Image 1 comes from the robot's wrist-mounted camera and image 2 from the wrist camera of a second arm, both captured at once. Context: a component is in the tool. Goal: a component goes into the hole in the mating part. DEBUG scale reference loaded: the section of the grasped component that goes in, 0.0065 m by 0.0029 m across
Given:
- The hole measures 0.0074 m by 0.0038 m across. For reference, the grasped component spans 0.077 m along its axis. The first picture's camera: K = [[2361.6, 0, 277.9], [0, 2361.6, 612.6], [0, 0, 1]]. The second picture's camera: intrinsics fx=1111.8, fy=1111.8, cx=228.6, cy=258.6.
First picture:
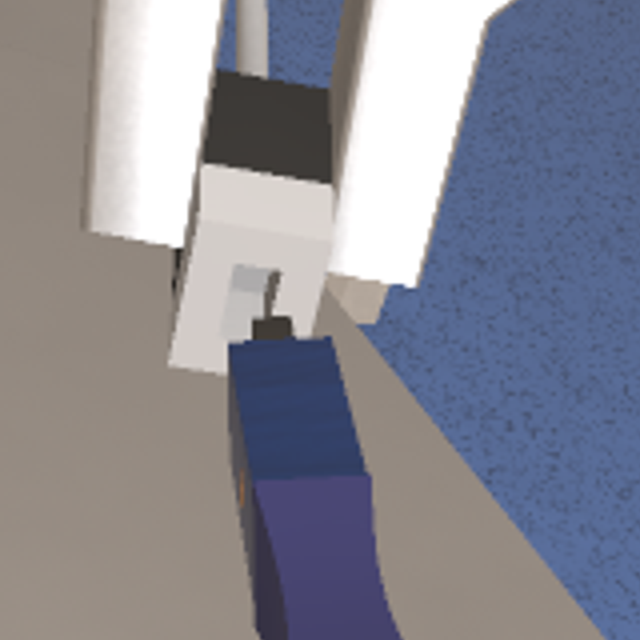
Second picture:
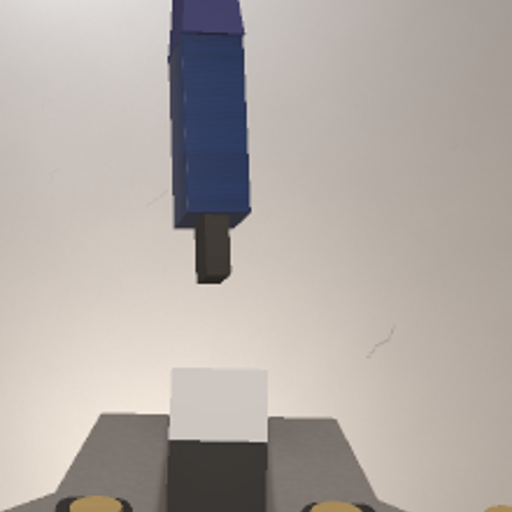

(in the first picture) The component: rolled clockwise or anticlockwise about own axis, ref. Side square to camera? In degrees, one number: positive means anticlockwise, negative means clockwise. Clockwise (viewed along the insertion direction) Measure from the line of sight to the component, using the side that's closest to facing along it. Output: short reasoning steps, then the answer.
Across its tip, its midline runs from [251, 354] to [290, 353]
Square to the camera, that would run from [252, 357] to [289, 349]
So it's rolled about 10° clockwise
So: -10
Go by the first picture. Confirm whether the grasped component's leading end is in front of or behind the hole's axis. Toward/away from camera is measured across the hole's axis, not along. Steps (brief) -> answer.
The first picture: tip at [271, 353], hole at [249, 304]
The second picture: tip at [213, 279], hole at [219, 384]
Let g be the gap along the axis, d the offset away from the first picture's camera, and s the offset to the right in the first picture
s ≈ 1.7 mm
In the first picture it looks 3.6 mm out along the axis: 0.57 g + 0.82 d - 0.01 s = 3.6
In the second picture it looks 12.4 mm out along the axis: 0.97 g - 0.25 d + 0.05 s = 12.4
Solving: g = 11.7 mm, d = -3.7 mm
So: in front
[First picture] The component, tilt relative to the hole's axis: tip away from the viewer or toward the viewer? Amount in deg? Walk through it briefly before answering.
If it were straight, the component would be seen about 36° from end-on
It's seen about 27° from end-on
Its tail end leans 36 - 27 = 9° toward the viewer, so its tip points away from the viewer
So: away, 9°
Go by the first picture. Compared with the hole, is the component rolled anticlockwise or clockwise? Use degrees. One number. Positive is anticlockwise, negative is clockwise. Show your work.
Across its tip, its midline runs from [251, 354] to [290, 353]
Matched to the hole, that would run from [252, 351] to [289, 356]
So it's rolled about 11° anticlockwise
So: 11
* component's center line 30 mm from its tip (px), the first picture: [313, 560]
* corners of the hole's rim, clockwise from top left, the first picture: [234, 263], [281, 271], [263, 345], [217, 337]
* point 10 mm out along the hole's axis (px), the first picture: [248, 379]
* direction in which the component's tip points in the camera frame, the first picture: [-0.10, -0.54, 0.84]
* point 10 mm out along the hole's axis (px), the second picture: [221, 304]
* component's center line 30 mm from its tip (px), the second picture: [204, 41]
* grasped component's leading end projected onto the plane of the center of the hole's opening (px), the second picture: [210, 375]
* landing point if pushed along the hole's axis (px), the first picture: [271, 266]
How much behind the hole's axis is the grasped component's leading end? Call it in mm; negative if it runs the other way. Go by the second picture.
-4.0
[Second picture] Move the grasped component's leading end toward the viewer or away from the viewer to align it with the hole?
away
